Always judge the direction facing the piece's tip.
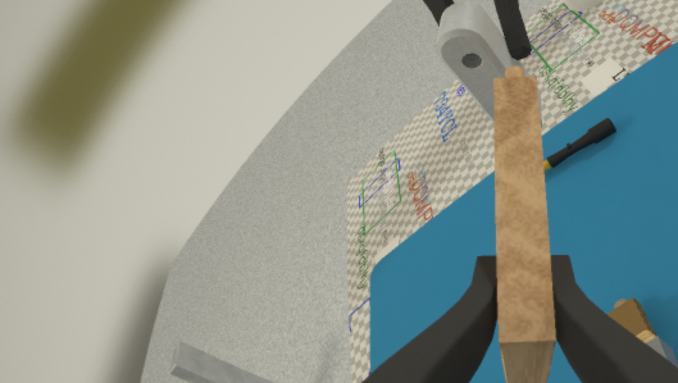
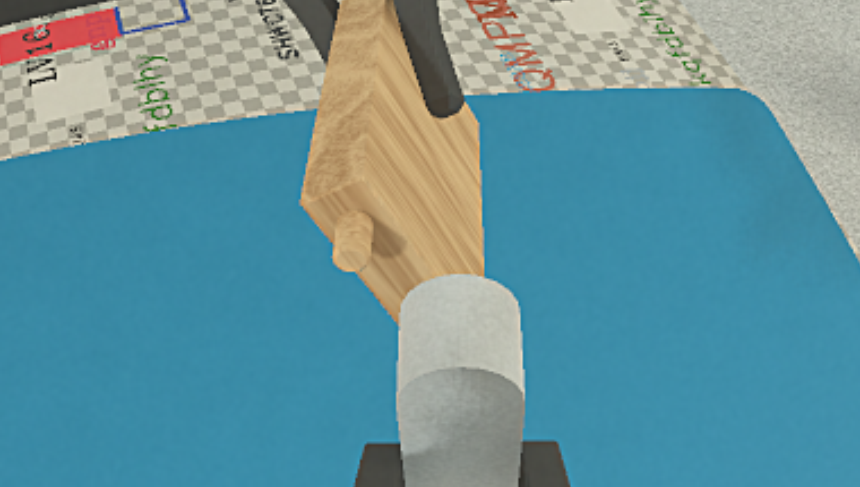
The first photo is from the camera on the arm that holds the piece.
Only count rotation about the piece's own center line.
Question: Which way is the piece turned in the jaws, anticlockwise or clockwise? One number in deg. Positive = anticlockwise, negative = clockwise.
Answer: 0
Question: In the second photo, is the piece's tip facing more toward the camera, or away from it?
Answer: Toward
